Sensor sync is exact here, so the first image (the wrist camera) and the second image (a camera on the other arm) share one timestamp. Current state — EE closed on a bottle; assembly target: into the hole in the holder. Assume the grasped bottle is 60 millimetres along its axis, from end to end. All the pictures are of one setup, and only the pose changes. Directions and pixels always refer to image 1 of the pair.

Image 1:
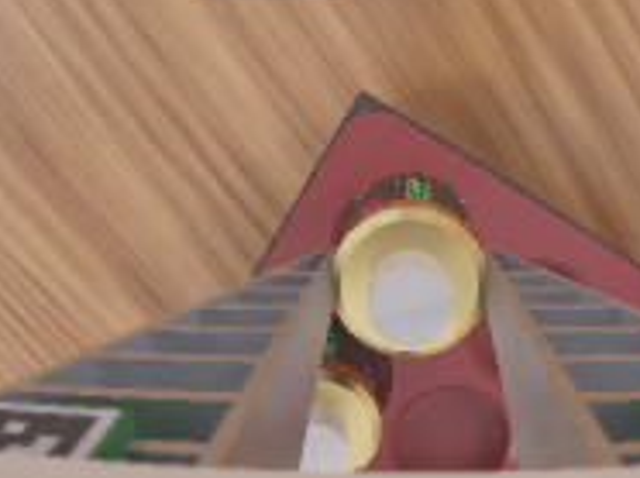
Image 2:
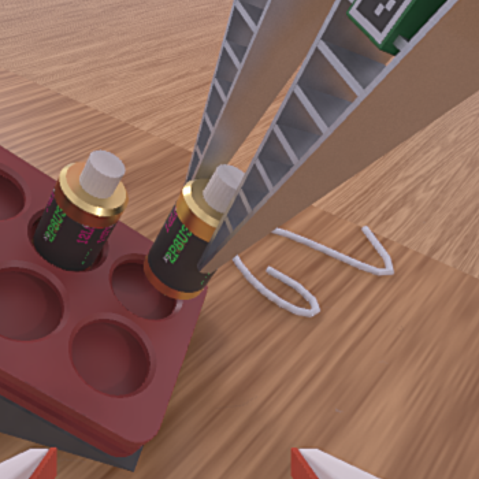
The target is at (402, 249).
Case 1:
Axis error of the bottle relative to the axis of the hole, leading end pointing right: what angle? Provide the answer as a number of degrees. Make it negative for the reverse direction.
4
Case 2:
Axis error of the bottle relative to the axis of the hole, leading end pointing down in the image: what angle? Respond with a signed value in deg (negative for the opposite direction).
-4
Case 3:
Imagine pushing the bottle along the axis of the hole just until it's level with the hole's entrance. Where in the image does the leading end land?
(406, 221)
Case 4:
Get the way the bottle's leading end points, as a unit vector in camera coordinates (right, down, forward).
[0.00, -0.26, 0.96]

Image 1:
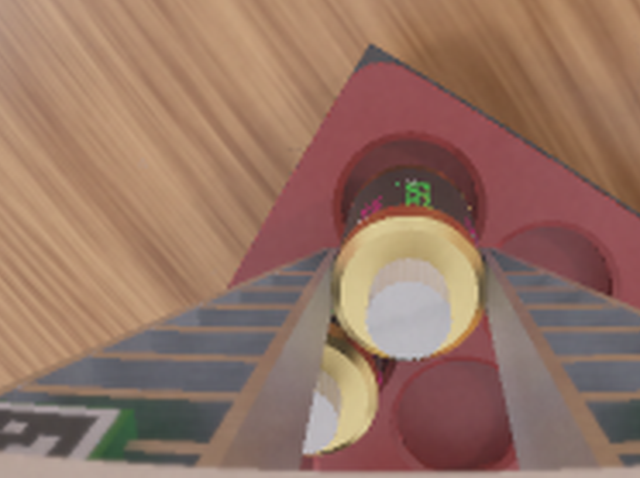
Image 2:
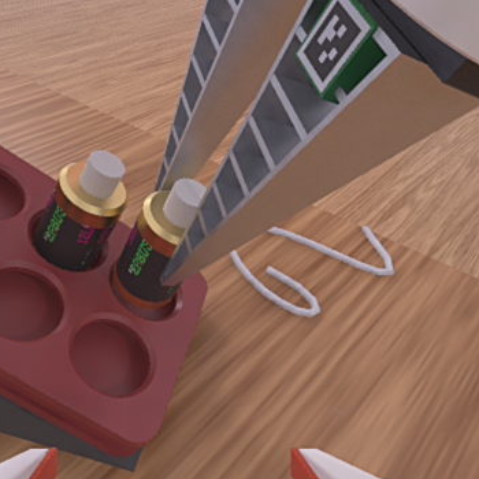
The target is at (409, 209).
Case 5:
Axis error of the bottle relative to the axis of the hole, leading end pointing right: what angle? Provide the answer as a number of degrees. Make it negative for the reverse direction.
0
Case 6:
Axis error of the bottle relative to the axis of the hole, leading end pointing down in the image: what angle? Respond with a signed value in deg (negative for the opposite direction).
-7
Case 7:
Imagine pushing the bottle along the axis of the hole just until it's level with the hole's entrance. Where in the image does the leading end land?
(410, 220)
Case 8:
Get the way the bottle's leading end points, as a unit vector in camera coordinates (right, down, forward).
[0.01, -0.33, 0.94]

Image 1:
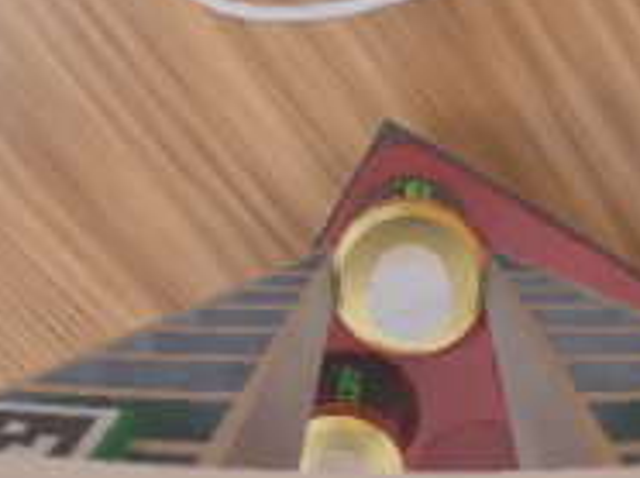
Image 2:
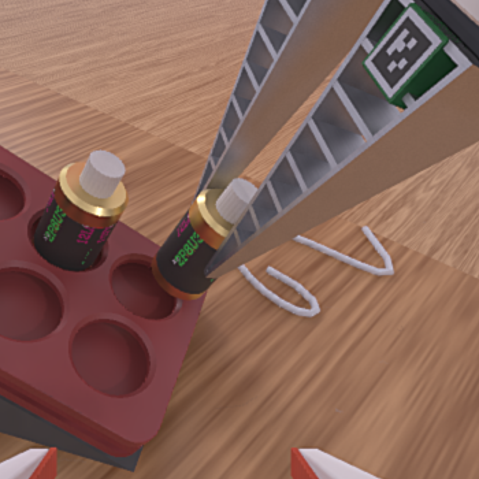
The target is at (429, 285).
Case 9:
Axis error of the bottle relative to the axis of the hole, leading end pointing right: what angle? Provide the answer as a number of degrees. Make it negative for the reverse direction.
0
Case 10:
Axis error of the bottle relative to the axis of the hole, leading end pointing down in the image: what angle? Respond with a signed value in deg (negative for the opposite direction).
0
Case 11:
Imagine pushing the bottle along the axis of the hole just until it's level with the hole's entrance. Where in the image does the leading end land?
(409, 227)
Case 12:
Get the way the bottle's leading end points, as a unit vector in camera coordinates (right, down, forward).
[0.00, -0.23, 0.97]

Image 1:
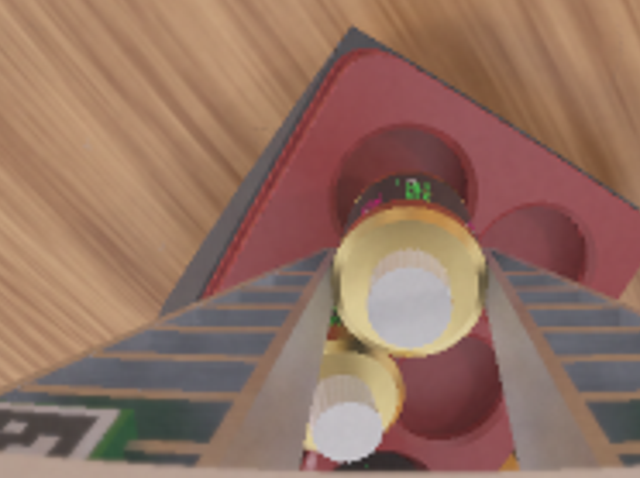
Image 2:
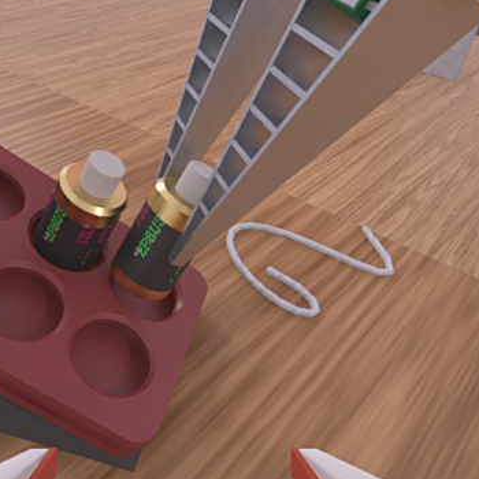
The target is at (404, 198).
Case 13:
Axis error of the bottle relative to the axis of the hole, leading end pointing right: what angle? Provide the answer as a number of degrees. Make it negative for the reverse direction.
13
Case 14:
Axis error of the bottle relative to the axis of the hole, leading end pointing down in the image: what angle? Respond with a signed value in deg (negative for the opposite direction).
5
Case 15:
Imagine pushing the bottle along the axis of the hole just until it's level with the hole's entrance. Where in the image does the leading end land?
(405, 222)
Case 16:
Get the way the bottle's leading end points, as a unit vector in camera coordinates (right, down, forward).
[0.00, -0.26, 0.96]
